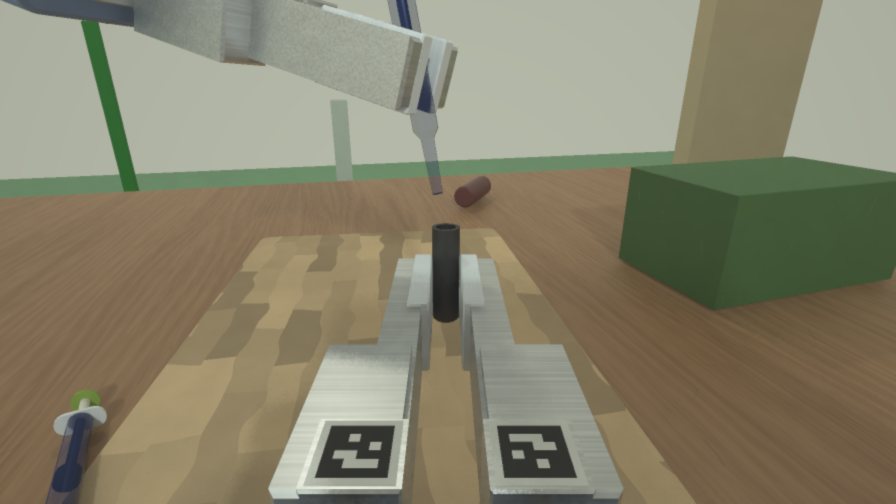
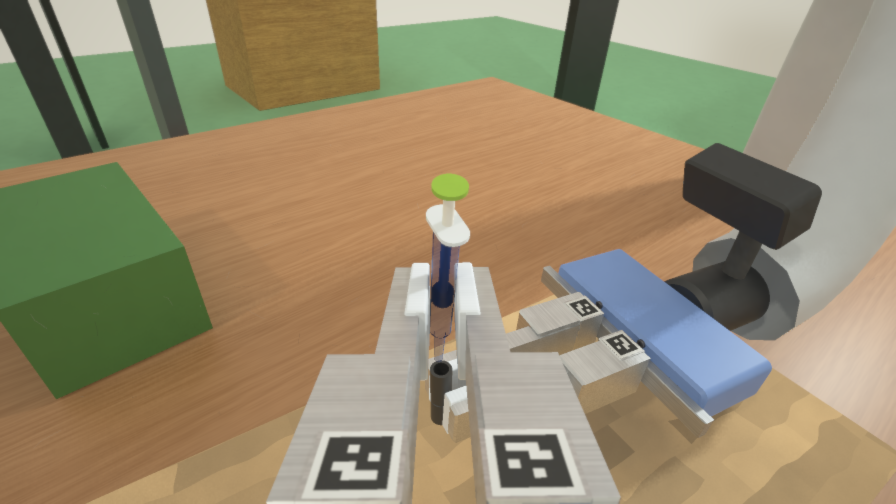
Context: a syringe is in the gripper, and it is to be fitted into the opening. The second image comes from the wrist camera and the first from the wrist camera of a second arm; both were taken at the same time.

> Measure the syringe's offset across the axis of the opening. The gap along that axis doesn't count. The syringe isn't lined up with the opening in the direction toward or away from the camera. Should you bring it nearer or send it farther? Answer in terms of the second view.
Farther
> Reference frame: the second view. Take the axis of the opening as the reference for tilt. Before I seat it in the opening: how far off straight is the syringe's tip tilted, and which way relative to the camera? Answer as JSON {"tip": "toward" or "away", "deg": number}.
{"tip": "away", "deg": 10}
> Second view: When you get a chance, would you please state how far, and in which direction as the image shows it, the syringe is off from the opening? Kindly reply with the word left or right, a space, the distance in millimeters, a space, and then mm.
left 1.3 mm
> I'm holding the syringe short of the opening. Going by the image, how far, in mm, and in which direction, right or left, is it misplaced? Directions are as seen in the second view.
1.3 mm, left
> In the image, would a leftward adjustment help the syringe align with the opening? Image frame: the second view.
No
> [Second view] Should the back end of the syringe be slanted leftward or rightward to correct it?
It should be slanted leftward.
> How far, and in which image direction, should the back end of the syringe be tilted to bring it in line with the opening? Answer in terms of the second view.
2° to the left
